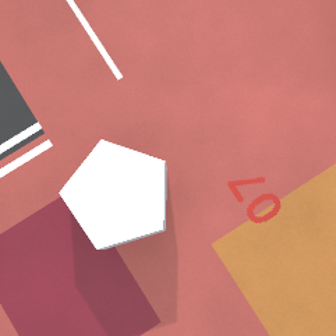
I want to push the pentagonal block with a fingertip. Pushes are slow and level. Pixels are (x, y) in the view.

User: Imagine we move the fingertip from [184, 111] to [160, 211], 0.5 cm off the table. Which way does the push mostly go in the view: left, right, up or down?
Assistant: down

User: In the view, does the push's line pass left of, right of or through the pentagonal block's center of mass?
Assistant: Right of it

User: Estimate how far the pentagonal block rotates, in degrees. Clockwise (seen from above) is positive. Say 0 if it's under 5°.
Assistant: 52
